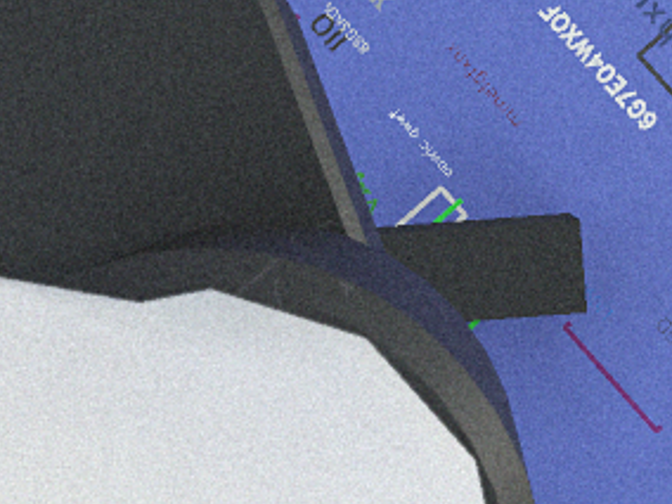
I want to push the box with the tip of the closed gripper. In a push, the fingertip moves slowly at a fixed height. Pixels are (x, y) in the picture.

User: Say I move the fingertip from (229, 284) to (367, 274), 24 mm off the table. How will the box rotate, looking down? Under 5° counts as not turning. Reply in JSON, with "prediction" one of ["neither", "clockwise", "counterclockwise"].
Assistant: {"prediction": "neither"}
